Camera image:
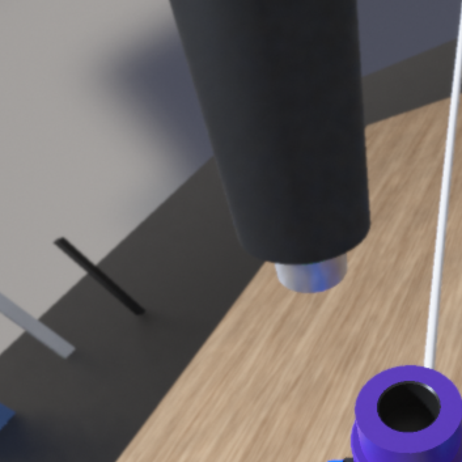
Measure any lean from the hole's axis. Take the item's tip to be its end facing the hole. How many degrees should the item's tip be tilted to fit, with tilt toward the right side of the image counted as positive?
1.8°
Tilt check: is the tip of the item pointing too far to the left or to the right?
left
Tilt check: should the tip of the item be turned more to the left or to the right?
right
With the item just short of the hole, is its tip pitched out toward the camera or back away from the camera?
Back away from the camera
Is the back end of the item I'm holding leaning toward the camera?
Yes.
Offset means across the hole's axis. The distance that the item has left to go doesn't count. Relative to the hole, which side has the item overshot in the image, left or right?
Left
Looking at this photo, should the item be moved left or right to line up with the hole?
It should be moved right.
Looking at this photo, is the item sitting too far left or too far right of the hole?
It's sitting too far left.
